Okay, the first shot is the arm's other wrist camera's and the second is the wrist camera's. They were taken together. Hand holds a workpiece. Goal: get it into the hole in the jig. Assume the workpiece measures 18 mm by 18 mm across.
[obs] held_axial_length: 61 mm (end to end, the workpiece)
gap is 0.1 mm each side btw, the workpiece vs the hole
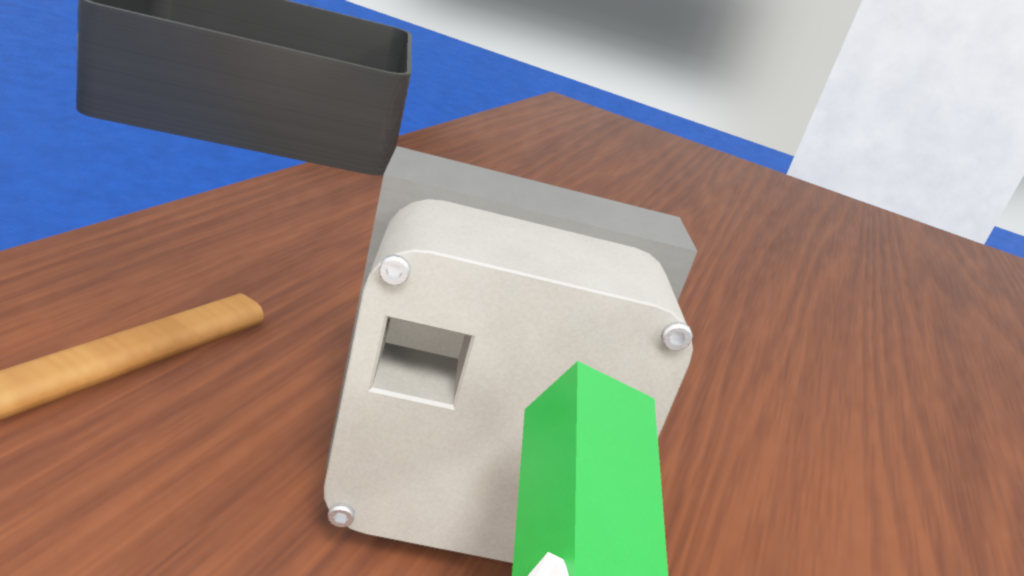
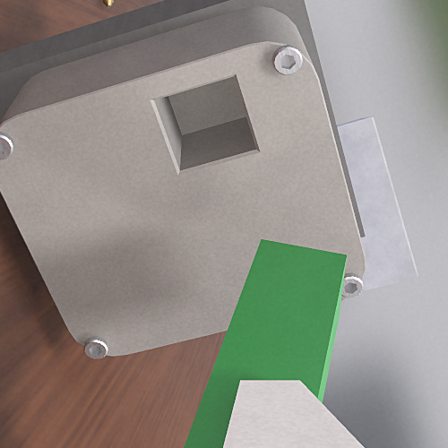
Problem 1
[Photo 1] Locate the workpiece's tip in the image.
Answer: [588, 403]
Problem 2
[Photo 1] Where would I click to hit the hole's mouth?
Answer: [420, 364]
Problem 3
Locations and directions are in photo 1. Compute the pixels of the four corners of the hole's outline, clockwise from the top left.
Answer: [387, 318], [471, 337], [452, 406], [371, 389]
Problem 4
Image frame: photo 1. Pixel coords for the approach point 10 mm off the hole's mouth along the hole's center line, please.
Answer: [415, 389]
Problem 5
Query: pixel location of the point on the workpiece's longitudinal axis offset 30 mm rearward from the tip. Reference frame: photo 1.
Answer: [588, 545]
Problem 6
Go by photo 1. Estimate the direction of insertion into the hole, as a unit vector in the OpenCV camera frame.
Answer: [0.01, -0.44, 0.90]
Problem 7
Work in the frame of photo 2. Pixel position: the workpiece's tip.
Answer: [300, 279]
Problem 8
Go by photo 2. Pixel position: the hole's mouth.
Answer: [205, 126]
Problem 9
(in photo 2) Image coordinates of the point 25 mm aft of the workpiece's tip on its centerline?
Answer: [276, 365]
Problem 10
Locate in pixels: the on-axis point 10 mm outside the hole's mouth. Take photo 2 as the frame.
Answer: [206, 145]
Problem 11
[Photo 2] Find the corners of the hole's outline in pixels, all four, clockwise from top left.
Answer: [153, 101], [233, 77], [256, 150], [179, 172]
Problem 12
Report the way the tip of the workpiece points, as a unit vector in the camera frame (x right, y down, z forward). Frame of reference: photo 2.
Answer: [0.31, -0.49, 0.81]
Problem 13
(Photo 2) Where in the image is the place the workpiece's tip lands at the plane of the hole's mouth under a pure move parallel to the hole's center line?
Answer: [291, 234]
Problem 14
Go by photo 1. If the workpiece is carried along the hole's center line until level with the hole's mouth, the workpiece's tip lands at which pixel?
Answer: [581, 355]
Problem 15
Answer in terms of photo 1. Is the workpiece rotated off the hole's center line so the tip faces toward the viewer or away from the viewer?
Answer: Toward
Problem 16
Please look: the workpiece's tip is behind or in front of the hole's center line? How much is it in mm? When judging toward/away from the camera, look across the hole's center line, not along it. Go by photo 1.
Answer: In front, 3.2 mm
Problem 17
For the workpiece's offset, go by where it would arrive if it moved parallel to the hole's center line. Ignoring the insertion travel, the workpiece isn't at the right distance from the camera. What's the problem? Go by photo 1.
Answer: It's too close to the camera.
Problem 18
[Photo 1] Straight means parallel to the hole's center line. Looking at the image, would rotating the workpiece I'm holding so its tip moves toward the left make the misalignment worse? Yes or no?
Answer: No
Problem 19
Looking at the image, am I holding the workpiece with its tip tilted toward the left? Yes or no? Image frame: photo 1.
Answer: No
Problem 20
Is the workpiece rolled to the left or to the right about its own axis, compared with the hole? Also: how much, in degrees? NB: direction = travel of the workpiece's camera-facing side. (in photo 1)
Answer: Right, 18°
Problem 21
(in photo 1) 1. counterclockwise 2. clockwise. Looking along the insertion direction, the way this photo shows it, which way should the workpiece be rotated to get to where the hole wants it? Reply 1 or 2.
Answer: 1
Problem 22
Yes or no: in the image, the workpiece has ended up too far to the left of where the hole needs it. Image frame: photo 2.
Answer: No
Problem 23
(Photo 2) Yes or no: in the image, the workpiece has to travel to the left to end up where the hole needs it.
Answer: Yes
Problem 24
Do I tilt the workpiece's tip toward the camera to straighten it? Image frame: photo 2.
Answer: No.
